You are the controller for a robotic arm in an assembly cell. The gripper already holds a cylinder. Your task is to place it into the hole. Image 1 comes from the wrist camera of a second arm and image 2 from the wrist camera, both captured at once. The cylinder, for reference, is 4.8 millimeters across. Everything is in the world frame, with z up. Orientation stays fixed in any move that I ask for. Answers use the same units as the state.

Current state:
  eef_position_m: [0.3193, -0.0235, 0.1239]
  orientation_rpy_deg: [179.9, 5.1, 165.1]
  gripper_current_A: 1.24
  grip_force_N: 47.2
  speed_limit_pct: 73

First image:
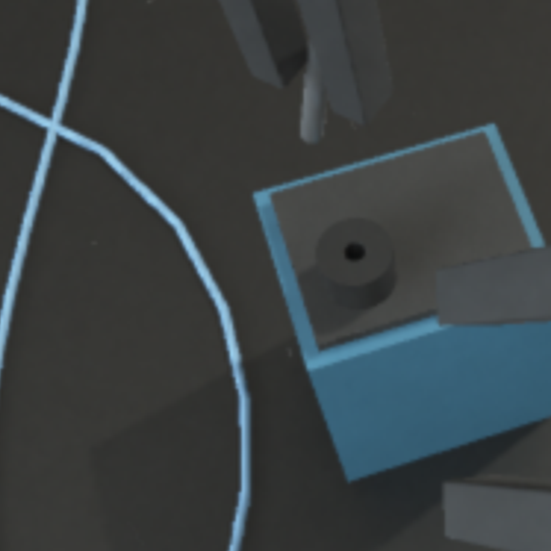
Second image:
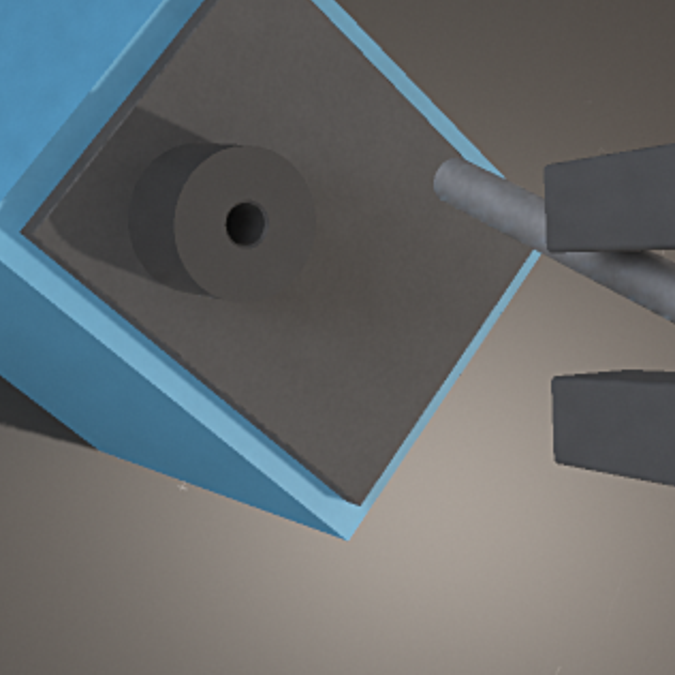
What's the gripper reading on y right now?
-0.0235 m
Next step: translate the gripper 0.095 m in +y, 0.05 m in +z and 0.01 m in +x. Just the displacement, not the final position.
[0.0100, 0.0950, 0.0500]
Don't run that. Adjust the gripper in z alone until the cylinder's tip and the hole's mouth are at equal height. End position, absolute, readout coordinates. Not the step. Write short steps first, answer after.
Now at [0.3193, -0.0235, 0.1239]
Move by [0.0000, 0.0000, -0.0384]
x: 0.3193 + 0.0000 = 0.3193
y: -0.0235 + 0.0000 = -0.0235
z: 0.1239 - 0.0384 = 0.0855
Answer: [0.3193, -0.0235, 0.0855]
